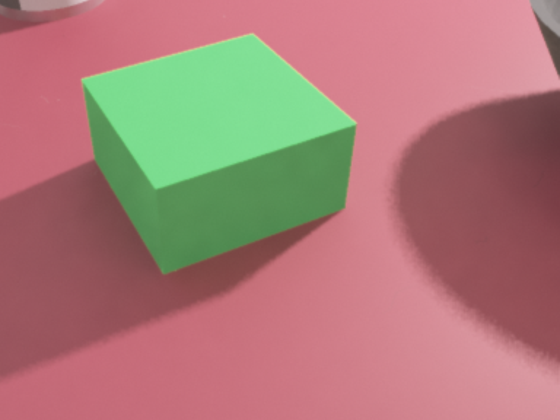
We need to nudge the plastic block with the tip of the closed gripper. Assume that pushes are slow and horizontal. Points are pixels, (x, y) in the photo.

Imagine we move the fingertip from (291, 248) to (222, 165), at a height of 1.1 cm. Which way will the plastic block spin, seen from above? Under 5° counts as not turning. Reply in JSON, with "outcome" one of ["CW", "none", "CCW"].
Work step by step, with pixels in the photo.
In the photo, it goes mostly up.
The center of mass is at (212, 143). Projected to the push's height, it's at (212, 152).
The push's line passes through the center of mass.
Pushing up, through the center of mass, slides it with almost no turn.
Answer: {"outcome": "none"}
